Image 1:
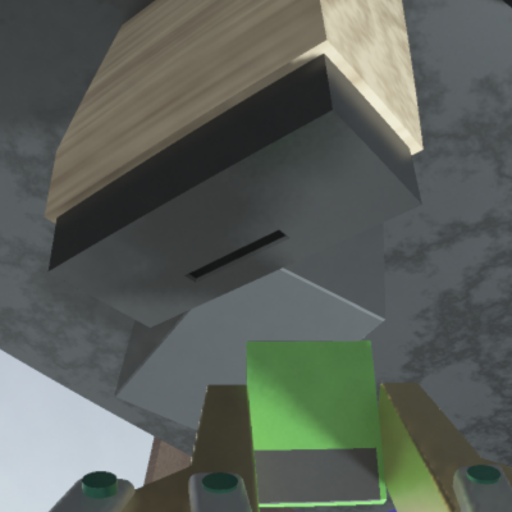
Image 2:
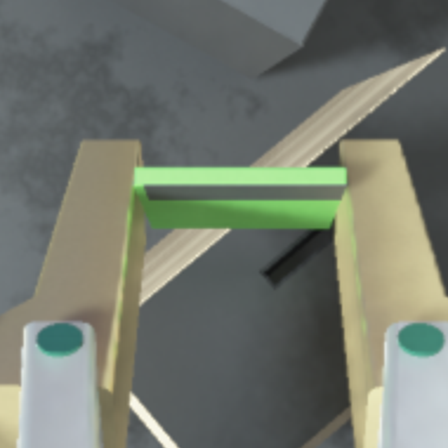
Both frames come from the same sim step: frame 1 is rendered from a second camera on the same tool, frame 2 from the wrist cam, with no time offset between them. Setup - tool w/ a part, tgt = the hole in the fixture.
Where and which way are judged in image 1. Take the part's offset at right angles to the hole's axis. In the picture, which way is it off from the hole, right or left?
right

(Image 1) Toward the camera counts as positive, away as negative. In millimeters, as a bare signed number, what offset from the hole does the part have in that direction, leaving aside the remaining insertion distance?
1.5

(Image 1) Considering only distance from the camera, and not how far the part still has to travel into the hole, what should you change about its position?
Move it farther from the camera

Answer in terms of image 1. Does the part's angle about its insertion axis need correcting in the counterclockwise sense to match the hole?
Yes.

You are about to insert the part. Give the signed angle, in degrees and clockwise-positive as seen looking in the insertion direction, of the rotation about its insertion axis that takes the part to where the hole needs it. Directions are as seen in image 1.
-40°

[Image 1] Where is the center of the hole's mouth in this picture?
(235, 257)

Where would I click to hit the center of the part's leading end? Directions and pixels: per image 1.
(308, 343)

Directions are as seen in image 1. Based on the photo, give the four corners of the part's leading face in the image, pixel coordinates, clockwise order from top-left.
(246, 340), (370, 340), (368, 345), (246, 346)

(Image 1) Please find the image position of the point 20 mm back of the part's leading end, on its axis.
(314, 440)

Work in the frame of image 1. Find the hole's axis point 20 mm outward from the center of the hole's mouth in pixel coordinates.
(236, 341)

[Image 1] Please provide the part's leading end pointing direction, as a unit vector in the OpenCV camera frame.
[0.00, -0.84, 0.54]

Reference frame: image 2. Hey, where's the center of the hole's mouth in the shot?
(330, 226)

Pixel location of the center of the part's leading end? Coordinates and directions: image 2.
(240, 221)

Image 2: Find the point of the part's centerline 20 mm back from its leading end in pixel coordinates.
(240, 195)

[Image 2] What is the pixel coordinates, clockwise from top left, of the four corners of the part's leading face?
(152, 213), (328, 213), (328, 228), (152, 228)

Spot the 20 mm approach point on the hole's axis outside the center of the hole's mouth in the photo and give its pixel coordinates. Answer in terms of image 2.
(340, 204)

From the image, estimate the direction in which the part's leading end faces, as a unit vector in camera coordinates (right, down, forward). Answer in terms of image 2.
[0.00, 0.17, 0.98]

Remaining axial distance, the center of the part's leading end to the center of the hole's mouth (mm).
22.0 mm

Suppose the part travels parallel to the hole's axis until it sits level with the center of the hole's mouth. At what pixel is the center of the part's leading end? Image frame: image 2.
(240, 243)

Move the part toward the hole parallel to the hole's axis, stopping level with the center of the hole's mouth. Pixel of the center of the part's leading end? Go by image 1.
(301, 250)
